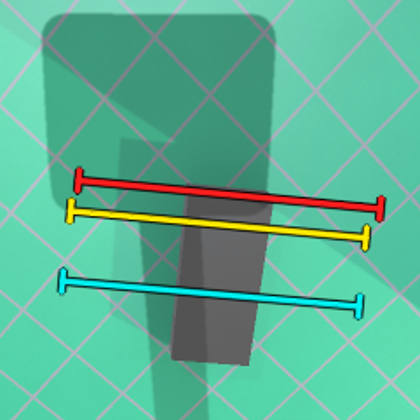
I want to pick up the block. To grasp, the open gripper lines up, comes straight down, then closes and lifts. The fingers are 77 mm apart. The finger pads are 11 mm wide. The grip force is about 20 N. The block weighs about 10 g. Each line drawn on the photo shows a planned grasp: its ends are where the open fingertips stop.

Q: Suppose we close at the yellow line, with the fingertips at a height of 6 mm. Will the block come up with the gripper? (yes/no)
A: yes
